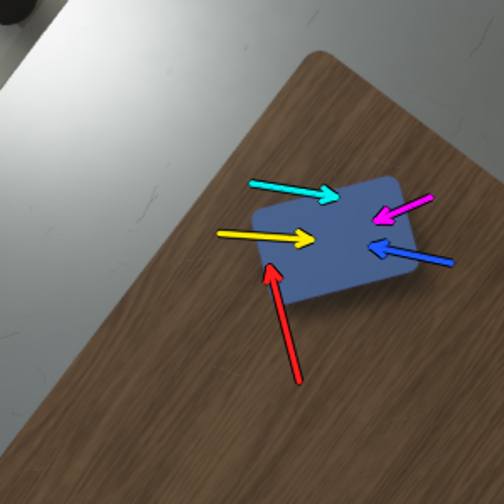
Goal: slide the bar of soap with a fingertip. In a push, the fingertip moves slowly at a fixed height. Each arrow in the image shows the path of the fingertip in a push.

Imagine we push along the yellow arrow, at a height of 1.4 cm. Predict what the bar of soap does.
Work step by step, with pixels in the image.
The push goes from (219, 233) to (311, 239).
In the image, it goes mostly right.
The center of mass is at (332, 240).
The push's line passes through the center of mass.
Pushing right, through the center of mass, slides it with almost no turn.
Answer: It slides along with almost no turn.
